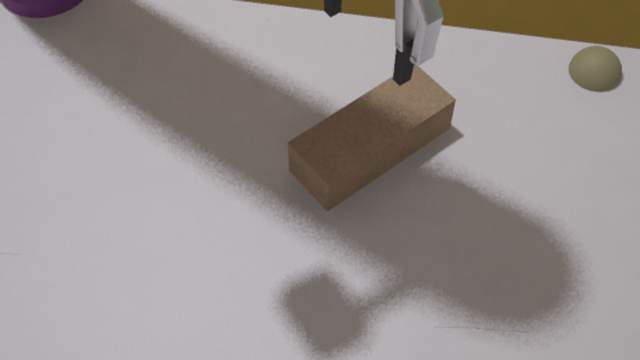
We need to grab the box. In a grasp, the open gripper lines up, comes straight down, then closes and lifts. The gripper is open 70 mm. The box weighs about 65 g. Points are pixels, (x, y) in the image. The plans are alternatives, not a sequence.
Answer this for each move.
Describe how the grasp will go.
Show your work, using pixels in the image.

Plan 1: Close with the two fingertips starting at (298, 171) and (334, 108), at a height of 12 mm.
Way in: a finger hits the box at (303, 153).
Answer: A finger hits the box on the way in.

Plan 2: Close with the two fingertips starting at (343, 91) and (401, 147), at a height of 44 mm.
Way in: clear.
Between the pads: nothing. They close 5 mm short of it.
Answer: The fingers miss it, and close on air.
